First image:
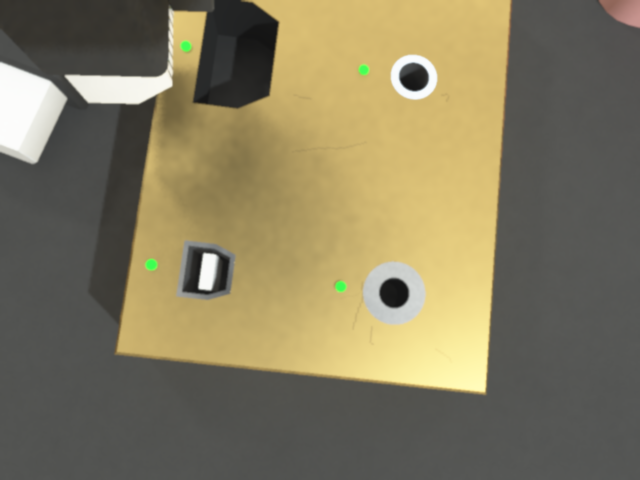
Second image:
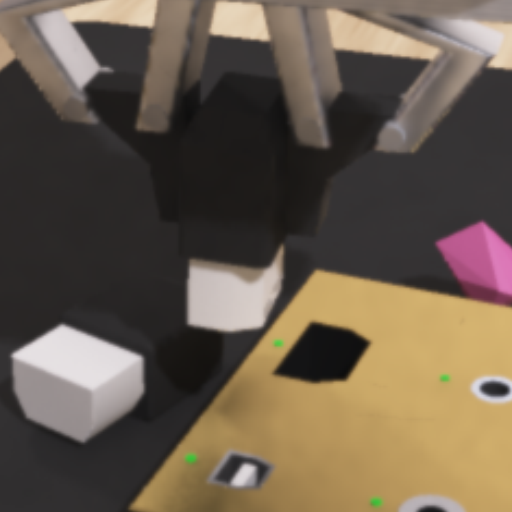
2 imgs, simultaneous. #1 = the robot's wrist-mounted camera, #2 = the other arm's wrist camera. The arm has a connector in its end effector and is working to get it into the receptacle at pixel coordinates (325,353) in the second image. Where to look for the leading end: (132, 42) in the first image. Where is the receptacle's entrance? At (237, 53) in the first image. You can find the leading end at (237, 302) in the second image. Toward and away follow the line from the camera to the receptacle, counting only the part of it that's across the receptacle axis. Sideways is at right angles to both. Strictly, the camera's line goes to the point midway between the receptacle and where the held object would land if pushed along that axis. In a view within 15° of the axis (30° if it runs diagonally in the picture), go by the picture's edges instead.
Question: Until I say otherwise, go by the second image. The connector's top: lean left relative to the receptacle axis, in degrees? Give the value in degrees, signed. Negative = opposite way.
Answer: -1
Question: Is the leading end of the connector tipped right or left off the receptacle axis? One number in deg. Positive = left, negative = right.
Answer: 1
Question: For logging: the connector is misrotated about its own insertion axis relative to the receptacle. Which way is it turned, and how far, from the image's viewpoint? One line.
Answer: counterclockwise 7 degrees
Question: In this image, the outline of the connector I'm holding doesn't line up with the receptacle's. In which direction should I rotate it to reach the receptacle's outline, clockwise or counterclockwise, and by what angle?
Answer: Clockwise, 7°.
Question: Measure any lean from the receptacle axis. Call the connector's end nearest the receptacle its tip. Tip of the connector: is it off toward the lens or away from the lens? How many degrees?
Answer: Away from the lens, 2°
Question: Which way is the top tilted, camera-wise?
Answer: Toward the camera.
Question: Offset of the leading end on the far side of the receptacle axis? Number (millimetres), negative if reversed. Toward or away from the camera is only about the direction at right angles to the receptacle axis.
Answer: 0.0
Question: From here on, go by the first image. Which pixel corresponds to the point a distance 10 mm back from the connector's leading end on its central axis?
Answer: (116, 12)
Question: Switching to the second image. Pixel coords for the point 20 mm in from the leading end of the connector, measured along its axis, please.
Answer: (240, 211)
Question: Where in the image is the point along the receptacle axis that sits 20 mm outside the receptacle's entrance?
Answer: (328, 263)
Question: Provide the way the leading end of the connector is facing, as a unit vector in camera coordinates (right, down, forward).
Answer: [-0.06, 0.90, 0.43]
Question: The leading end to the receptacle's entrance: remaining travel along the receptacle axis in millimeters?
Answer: 11.3 mm
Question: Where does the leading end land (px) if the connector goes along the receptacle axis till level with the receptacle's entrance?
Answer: (237, 352)
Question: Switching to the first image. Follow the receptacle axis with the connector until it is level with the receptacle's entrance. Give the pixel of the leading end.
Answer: (148, 72)
